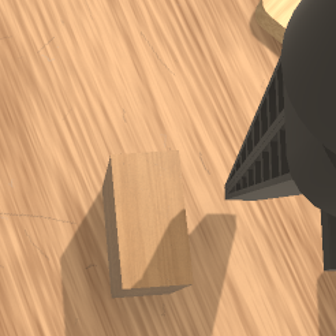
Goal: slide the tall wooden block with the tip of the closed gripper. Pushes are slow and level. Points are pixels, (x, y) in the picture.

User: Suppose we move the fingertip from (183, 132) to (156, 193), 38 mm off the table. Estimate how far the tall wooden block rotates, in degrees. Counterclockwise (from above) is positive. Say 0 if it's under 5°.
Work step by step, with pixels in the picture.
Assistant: In the picture, it goes mostly down.
The center of mass is at (142, 230).
The push's line passes through the center of mass.
Pushing down, through the center of mass, slides it with almost no turn.
Answer: 0
